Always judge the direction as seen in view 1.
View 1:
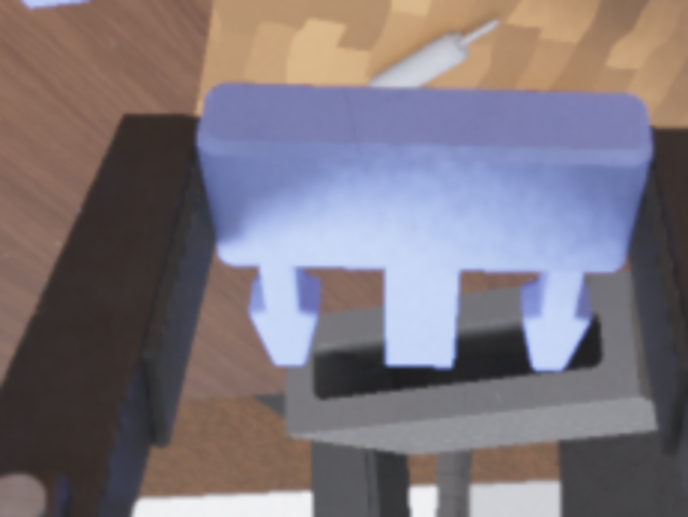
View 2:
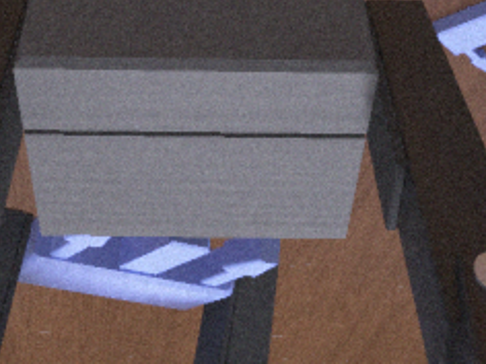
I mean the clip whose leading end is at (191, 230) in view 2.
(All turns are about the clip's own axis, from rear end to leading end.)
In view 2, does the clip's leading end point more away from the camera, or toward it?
toward
